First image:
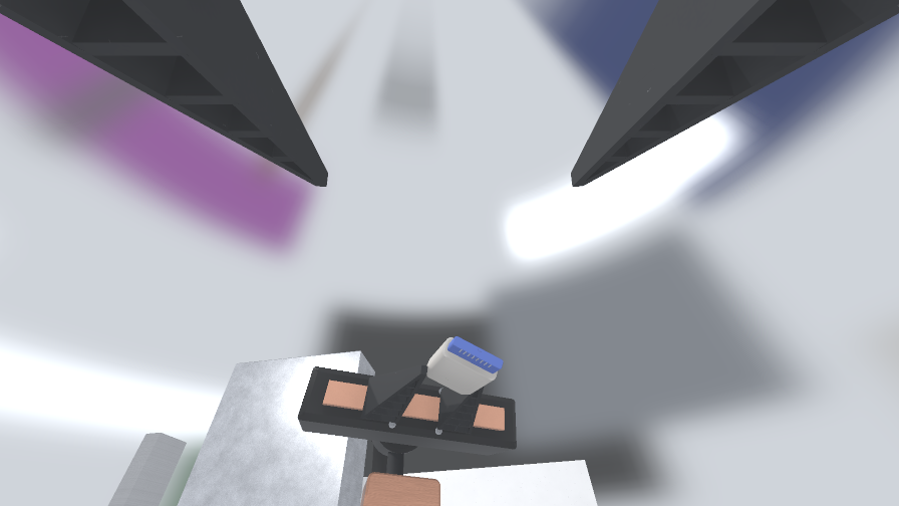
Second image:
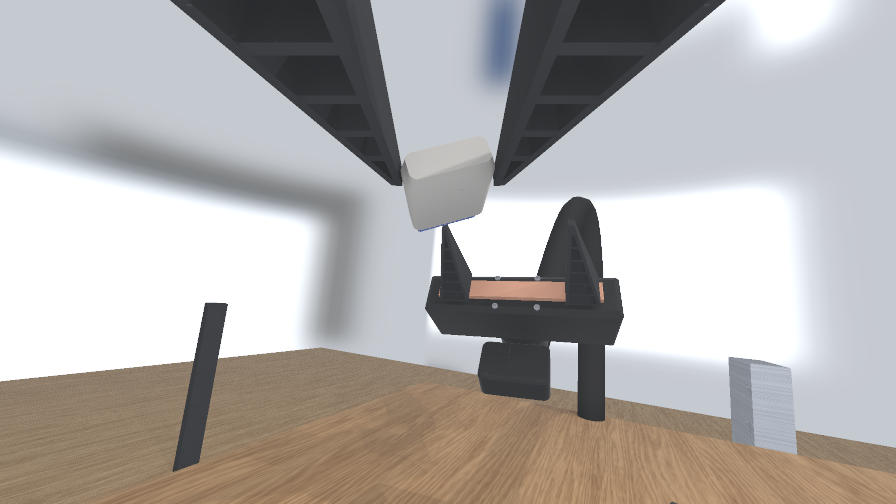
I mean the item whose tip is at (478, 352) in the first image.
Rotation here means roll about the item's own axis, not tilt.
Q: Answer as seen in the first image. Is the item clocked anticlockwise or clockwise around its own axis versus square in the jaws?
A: Clockwise
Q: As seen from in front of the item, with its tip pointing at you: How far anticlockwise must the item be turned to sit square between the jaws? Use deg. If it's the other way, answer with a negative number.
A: 17
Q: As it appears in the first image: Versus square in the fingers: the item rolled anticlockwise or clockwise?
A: Clockwise
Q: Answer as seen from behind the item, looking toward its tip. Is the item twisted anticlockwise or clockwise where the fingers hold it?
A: Anticlockwise
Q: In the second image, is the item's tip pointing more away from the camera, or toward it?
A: Away
